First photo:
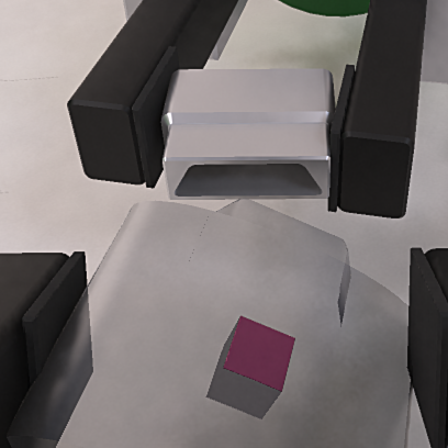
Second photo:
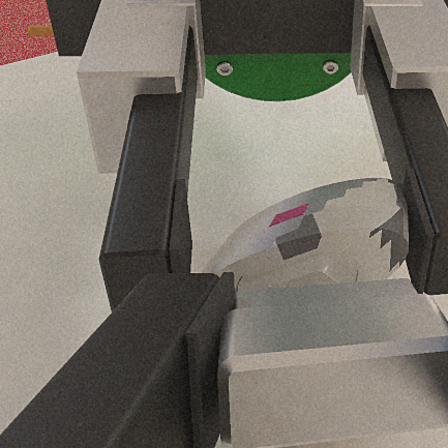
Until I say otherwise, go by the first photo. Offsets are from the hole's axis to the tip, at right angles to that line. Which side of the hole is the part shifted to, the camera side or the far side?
The far side, 1.8 mm.
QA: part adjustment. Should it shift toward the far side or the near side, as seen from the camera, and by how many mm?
Near side, 1.8 mm
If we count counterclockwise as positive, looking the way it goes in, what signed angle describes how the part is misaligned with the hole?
-20.7°
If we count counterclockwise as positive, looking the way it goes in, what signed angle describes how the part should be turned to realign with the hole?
20.7°
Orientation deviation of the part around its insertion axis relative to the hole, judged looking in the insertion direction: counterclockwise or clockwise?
clockwise
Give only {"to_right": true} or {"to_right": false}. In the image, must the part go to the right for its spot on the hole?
{"to_right": false}
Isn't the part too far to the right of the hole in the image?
Yes
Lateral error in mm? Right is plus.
6.5 mm
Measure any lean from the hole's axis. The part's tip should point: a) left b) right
a
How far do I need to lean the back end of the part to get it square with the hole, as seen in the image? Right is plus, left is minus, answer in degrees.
12.7°
